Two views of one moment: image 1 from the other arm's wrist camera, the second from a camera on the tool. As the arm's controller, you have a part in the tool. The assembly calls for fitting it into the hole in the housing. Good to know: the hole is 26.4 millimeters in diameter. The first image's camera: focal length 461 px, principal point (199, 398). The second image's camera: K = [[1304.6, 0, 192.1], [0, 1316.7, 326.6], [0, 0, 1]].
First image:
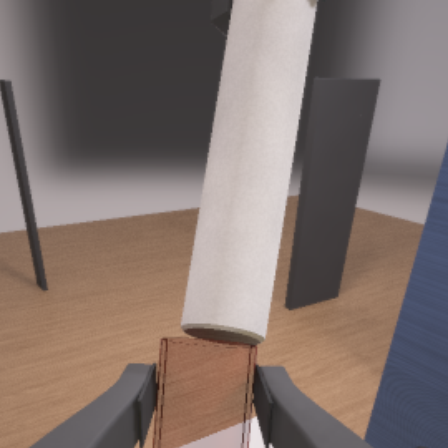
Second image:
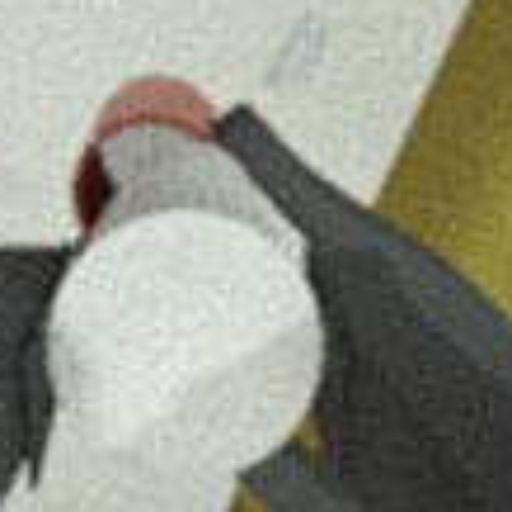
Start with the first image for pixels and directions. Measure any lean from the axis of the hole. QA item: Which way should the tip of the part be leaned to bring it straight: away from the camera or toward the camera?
The tip should be leaned 5° away from the camera.

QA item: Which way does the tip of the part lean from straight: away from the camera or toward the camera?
The tip leans 5° toward the camera.

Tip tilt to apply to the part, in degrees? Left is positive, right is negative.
-4°

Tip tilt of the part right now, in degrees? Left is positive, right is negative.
+4°

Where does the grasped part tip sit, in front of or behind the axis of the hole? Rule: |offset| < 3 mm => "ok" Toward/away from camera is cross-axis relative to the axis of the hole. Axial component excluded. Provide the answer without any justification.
in front

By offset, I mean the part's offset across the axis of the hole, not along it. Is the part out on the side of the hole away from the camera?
No

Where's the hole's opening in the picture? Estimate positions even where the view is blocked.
(208, 343)

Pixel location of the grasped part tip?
(222, 337)

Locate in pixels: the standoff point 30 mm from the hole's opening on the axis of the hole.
(216, 244)

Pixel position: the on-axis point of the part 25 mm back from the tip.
(235, 255)

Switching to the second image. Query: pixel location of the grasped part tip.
(188, 209)

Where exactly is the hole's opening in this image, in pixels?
(150, 195)

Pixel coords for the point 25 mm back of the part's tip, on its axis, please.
(187, 224)

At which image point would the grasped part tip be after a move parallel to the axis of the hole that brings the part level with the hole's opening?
(188, 207)

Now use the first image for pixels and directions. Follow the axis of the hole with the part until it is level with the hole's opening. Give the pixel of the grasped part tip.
(221, 342)

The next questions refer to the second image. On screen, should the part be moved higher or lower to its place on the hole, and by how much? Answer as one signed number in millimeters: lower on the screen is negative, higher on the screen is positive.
+2.3 mm

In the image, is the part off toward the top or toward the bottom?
Bottom
